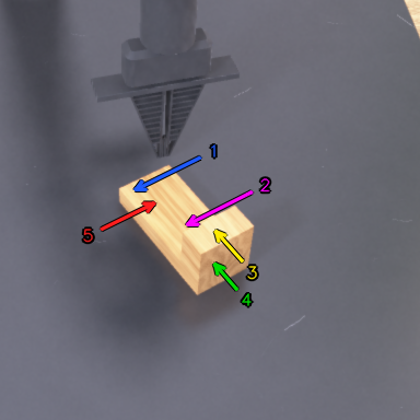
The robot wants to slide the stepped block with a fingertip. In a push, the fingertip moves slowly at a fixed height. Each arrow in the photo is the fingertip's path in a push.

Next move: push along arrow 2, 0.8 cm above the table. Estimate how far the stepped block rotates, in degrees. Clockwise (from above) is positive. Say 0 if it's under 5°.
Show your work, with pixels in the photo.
The push goes from (251, 192) to (188, 224).
In the photo, it goes mostly left.
The center of mass is at (193, 232). Projected to the push's height, it's at (192, 239).
The push's line passes above the center of mass.
Pushing left, above the center of mass, turns it counterclockwise.
Answer: -24
